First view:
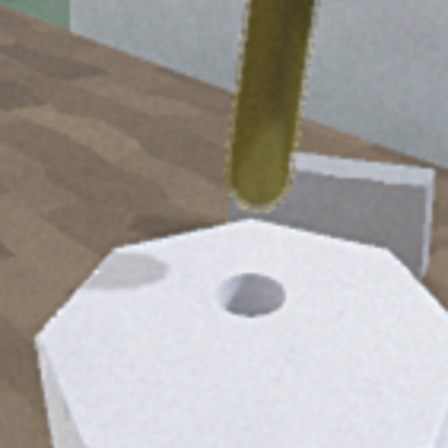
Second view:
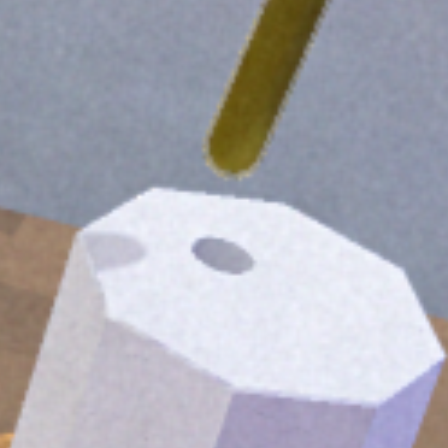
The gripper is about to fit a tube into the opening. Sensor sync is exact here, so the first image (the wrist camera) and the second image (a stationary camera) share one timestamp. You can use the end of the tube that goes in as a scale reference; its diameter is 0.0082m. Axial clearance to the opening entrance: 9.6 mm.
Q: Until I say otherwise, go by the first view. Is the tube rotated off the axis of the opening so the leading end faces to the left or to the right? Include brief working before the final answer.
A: Leading end at (254, 205)
20 mm back along its center line: (274, 58)
If it were straight, that would be at (256, 56)
The difference has a component of 17.9 px to the right
At about 8.94 px/mm, that's 17.9 / 8.94 = 2.0 mm
Its tail end leans asin(2.0 / 20) = 6° that way, so its leading end points to the left
Answer: Left
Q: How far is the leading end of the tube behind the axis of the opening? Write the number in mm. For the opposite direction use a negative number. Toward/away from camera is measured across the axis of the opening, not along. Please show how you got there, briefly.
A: The first view: leading end at (254, 205), opening at (250, 294)
The second view: leading end at (222, 173), opening at (222, 255)
Let g be the gap along the axis, d the offset away from the first view's camera, and s the offset to the right in the first view
s ≈ 0.4 mm
In the first view it looks 10.8 mm out along the axis: 0.78 g + 0.62 d = 10.8
In the second view it looks -3.4 mm across the axis (right is positive): -0.71 d + 0.71 s = -3.4
Solving: g = 9.7 mm, d = 5.2 mm
Answer: 5.2
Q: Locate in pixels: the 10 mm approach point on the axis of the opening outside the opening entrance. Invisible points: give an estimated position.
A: (251, 227)
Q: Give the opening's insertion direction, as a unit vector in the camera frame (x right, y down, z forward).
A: [-0.05, 0.93, 0.38]
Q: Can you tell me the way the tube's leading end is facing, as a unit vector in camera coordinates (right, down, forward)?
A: [-0.15, 0.91, 0.38]
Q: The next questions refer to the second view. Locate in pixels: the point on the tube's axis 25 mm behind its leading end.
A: (291, 13)
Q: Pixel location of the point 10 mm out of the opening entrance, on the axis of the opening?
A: (243, 192)
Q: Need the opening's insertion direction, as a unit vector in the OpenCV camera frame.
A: [-0.22, 0.87, 0.43]
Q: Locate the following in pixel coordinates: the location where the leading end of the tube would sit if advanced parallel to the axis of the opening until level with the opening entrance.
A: (203, 233)
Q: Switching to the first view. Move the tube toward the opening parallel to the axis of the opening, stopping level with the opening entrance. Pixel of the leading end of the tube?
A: (254, 269)
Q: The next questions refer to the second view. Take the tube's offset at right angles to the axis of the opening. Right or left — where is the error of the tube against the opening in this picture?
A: Left
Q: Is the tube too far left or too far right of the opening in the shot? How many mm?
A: Left, 3.4 mm
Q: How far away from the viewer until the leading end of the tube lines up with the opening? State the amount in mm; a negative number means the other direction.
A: -4.0
